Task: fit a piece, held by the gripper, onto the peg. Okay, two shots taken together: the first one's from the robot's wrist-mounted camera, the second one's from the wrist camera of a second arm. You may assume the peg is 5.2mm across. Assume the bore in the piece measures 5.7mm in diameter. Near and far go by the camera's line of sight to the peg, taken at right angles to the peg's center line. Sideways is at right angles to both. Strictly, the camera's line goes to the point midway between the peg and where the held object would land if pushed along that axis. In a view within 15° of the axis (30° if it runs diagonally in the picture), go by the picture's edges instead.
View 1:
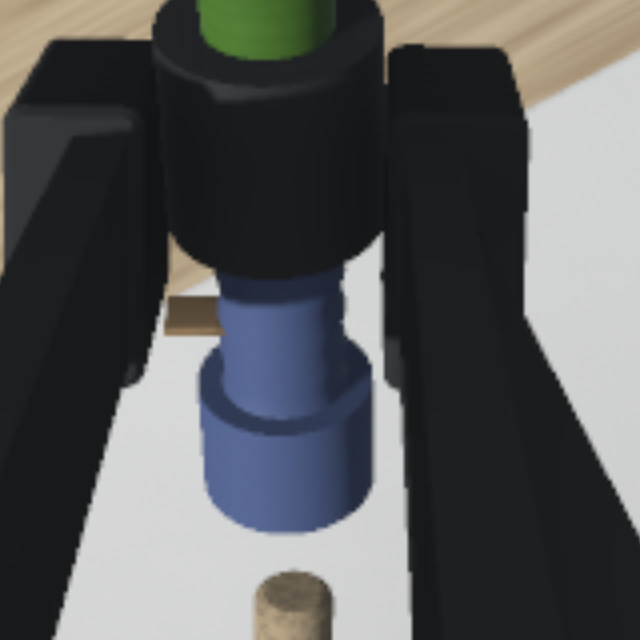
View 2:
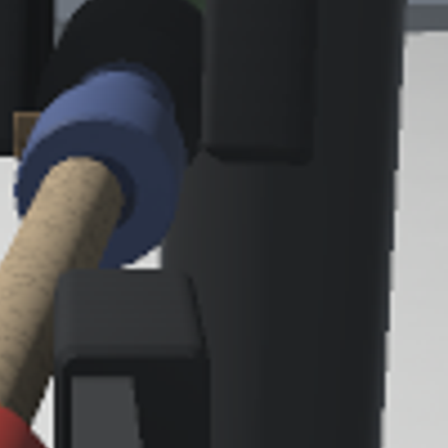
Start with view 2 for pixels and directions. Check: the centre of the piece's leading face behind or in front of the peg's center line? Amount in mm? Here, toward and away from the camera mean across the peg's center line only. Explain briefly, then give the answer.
View 2: leading end at (95, 194), peg at (83, 194)
View 1: leading end at (290, 477), peg at (293, 591)
Let g be the gap along the axis, d the offset away from view 2's camera, and s the offset to the right in view 2
s ≈ 0.7 mm
In view 2 it looks 0.3 mm out along the axis: 0.33 g - 0.94 d + 0.01 s = 0.3
In view 1 it looks 7.3 mm out along the axis: 0.7 g + 0.66 d + 0.28 s = 7.3
Solving: g = 7.8 mm, d = 2.4 mm
Answer: behind, 2.4 mm
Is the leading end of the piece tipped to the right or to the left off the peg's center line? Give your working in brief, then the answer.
Leading end at (95, 194)
50 mm back along its center line: (152, 18)
If it were straight, that would be at (174, 19)
The difference has a component of 20.0 px to the left
At about 11.77 px/mm, that's 20.0 / 11.77 = 1.7 mm
Its tail end leans asin(1.7 / 50) = 2° that way, so its leading end points to the right
Answer: right
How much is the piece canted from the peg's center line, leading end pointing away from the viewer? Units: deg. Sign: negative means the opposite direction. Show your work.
Leading end at (95, 194)
50 mm back along its center line: (152, 18)
If it were straight, that would be at (174, 19)
The difference has a component of 8.6 px away from the viewer
At about 11.45 px/mm, that's 8.6 / 11.45 = 0.8 mm
Its tail end leans asin(0.8 / 50) = 1° that way, so its leading end points toward the viewer
Answer: -1
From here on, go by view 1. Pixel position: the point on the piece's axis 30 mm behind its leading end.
(271, 93)
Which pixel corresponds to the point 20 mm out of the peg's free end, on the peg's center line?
(294, 358)
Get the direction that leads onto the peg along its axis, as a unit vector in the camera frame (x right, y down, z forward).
[-0.03, 0.83, 0.56]
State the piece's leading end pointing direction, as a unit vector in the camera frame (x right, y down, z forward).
[0.00, 0.83, 0.56]
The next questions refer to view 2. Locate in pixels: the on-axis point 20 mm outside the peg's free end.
(122, 110)
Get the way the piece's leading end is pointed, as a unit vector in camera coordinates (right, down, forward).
[-0.11, 0.35, -0.93]
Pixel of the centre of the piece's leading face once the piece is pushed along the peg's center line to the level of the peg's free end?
(78, 231)
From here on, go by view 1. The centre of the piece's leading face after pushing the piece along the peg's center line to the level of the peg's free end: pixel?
(289, 564)
